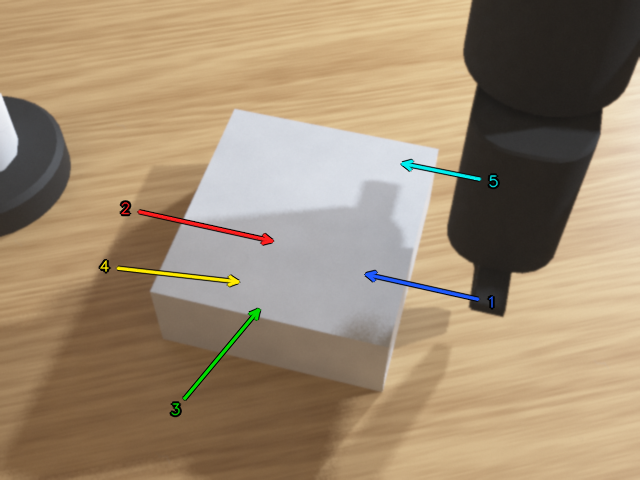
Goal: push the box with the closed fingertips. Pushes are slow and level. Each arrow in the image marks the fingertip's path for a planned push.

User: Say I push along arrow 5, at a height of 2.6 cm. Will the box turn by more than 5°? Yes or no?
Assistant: Yes
